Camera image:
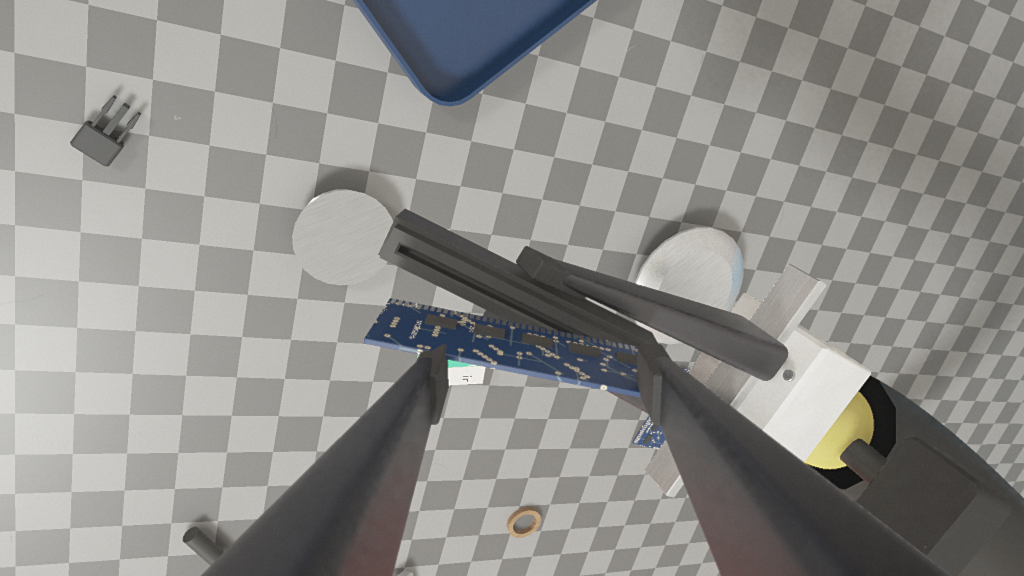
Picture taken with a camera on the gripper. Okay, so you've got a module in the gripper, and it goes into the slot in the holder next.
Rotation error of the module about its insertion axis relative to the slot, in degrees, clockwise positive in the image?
-16

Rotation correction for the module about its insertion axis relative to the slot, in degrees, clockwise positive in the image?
+16

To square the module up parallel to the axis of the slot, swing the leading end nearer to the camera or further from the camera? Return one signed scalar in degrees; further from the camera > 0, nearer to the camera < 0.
3

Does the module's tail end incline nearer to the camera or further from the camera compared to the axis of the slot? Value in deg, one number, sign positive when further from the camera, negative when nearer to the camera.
3

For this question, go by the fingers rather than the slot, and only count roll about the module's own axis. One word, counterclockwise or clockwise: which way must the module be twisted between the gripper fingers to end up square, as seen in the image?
counterclockwise

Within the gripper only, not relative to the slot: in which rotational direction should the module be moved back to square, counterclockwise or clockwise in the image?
Counterclockwise

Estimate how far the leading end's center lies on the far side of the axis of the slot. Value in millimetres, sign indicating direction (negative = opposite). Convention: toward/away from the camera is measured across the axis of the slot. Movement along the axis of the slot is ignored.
5.3

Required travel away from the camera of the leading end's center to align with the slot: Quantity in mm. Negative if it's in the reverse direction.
-5.3

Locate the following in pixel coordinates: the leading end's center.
[520, 325]

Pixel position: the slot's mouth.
[521, 309]

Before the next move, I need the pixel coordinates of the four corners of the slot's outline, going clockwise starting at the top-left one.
[403, 246], [638, 362], [634, 368], [400, 253]

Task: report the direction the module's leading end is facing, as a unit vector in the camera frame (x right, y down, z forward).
[0.03, -0.30, 0.95]

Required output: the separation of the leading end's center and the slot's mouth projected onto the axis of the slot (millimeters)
0.3 mm

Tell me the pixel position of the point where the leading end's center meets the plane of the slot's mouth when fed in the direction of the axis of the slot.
[520, 325]

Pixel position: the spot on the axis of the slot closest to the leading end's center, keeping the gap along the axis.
[521, 309]

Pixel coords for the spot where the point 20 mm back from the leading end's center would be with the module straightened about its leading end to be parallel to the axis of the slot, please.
[520, 348]
